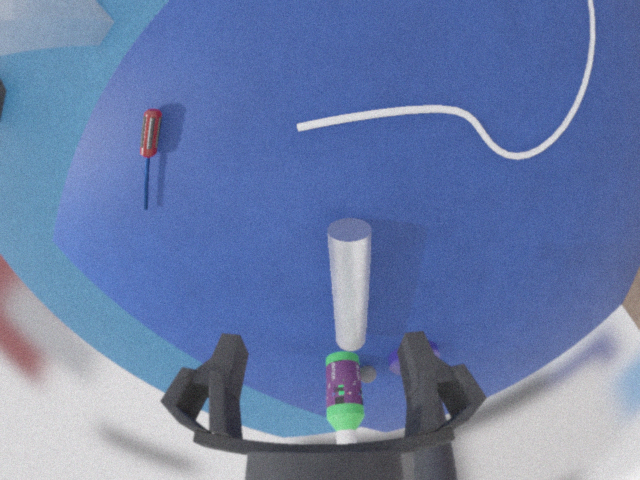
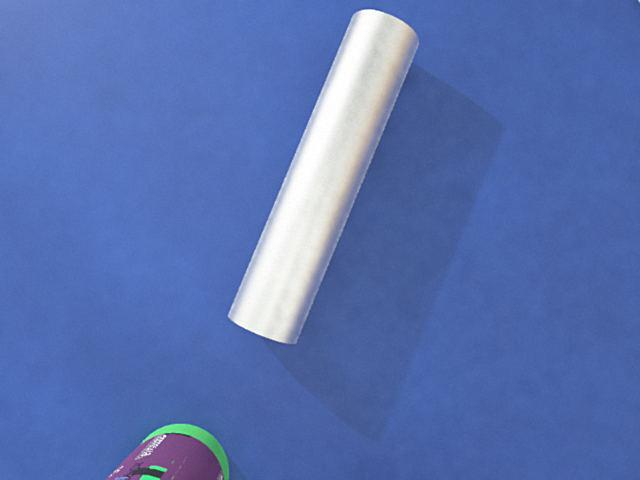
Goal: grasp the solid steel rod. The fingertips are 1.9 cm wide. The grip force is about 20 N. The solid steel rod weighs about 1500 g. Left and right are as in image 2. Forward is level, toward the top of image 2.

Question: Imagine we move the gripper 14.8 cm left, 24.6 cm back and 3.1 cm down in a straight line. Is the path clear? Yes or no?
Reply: No
